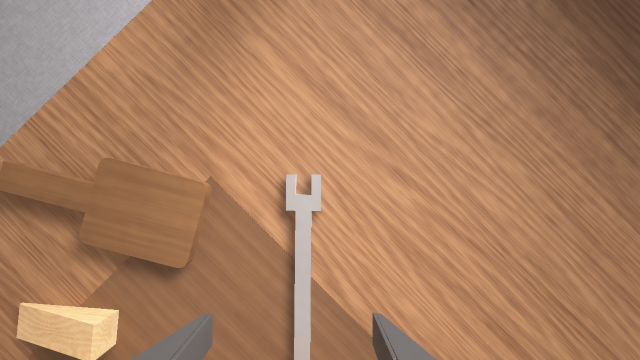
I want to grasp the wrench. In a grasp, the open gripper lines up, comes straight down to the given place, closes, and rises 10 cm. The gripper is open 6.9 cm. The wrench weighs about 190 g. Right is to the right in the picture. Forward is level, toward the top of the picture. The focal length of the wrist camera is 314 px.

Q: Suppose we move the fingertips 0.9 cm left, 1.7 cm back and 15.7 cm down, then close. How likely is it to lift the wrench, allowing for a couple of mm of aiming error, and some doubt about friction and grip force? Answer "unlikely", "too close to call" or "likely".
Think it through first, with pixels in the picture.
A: Open fingertips: [258, 269] and [332, 269]
Their height above the table: 0.3 cm
Way in: clear.
The fingers overlap it by 0.6 cm from their tips.
Width at the pads: 1.4 cm
Once gripped, the pads press on it head-on.
Weight: about 190 g
Center of mass: [303, 259], 1.0 cm horizontally from the middle of where it's gripped
The pads can hold that.
Answer: likely

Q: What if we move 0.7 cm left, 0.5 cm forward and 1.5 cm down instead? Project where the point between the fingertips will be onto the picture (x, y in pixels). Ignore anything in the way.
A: [280, 304]

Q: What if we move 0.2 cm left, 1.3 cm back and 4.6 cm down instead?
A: [294, 315]

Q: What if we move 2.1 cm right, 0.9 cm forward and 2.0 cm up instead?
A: [346, 329]
